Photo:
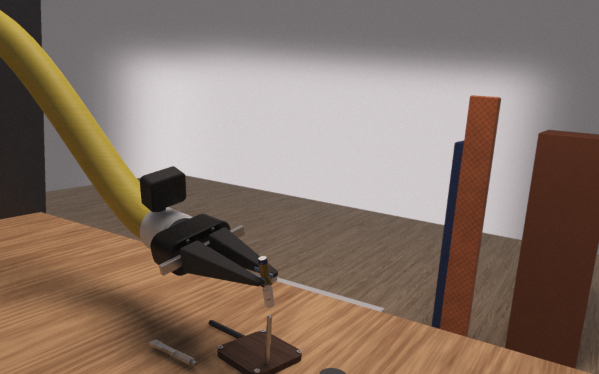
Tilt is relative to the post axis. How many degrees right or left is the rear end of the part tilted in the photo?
11° left.
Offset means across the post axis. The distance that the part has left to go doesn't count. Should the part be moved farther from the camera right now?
Yes
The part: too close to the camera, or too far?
Too close
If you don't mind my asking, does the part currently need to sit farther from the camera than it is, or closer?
farther
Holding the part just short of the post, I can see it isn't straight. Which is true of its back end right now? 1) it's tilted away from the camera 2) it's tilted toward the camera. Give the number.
2
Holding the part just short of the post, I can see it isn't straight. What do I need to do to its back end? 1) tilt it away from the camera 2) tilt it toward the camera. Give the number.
1
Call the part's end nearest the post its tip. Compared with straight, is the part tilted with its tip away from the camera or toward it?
It's tilted with its tip away from the camera.
